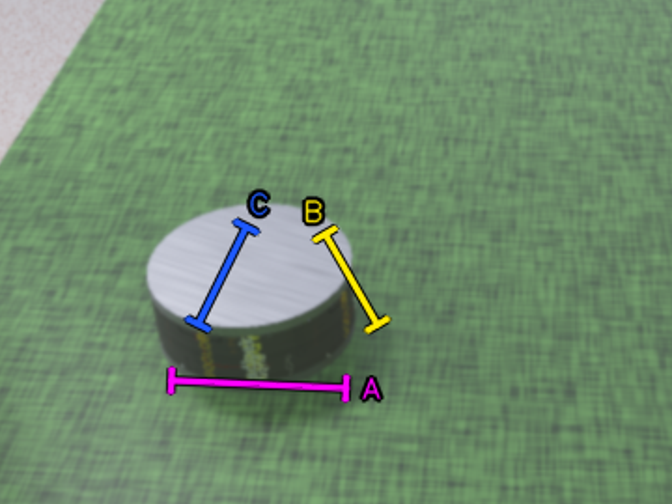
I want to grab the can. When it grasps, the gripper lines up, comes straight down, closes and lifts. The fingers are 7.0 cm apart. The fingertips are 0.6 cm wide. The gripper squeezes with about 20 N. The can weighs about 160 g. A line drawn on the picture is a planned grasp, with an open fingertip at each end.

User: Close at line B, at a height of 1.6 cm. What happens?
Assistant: A finger catches its edge, and pushes it aside.
